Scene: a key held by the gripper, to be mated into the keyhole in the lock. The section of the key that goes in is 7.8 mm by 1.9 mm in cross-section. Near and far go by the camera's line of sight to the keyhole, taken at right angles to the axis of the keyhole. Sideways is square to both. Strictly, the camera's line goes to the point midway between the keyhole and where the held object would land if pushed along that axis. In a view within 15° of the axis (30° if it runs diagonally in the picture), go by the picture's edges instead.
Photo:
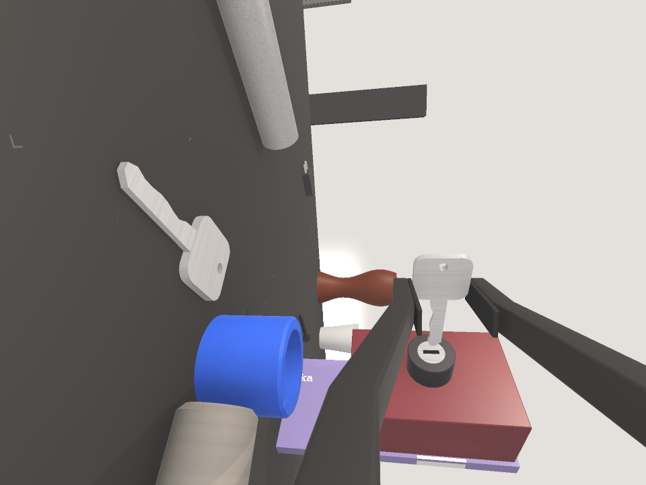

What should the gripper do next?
It's lined up and straight, so slide it straight in.
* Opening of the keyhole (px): (431, 352)
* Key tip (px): (432, 344)
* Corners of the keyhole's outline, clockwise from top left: (422, 349), (438, 350), (439, 354), (423, 353)
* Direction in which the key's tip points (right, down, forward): [0.10, 0.81, 0.57]
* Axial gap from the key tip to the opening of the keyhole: 7 mm
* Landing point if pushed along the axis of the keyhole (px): (431, 352)
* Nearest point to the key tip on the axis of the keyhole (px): (432, 343)
